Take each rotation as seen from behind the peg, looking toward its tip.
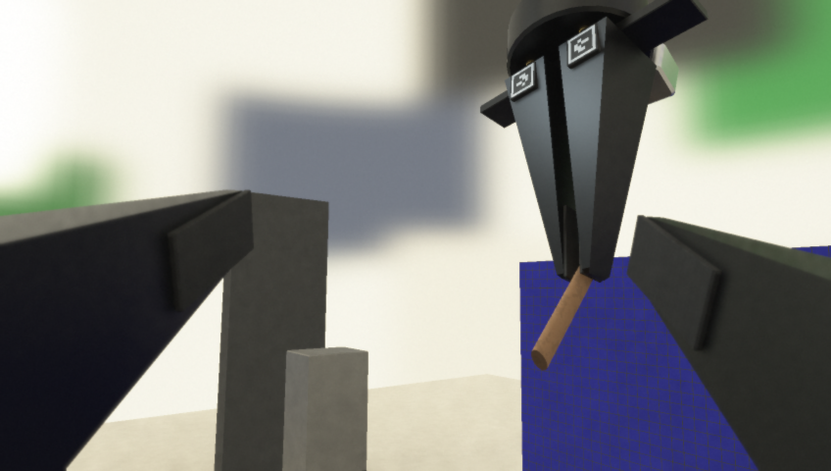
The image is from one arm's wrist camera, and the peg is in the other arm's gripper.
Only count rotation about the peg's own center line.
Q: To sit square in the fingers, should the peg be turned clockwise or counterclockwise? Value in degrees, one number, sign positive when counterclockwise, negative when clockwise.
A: -15.0
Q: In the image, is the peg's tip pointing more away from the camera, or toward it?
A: Toward
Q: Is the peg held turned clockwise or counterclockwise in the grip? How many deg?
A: Counterclockwise, 15.0°
